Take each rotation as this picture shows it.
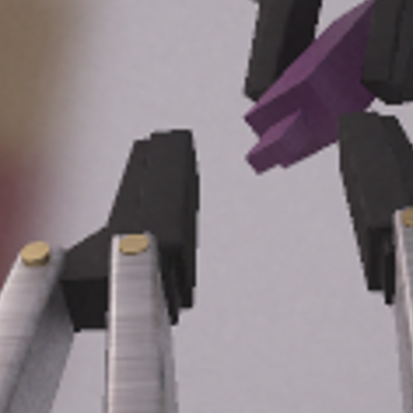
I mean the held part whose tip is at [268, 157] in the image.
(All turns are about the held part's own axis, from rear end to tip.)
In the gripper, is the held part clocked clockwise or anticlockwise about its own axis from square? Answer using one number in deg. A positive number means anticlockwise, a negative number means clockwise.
20.8
